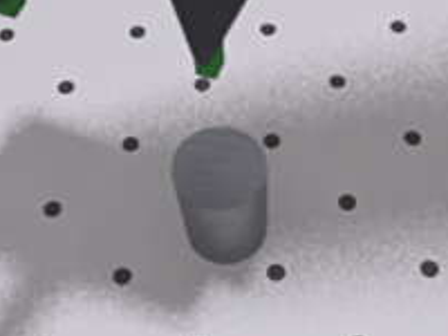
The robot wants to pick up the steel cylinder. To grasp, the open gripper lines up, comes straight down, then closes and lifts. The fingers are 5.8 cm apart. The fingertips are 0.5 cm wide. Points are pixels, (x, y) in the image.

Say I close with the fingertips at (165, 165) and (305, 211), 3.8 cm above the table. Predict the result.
It's held firmly, and lifts cleanly.
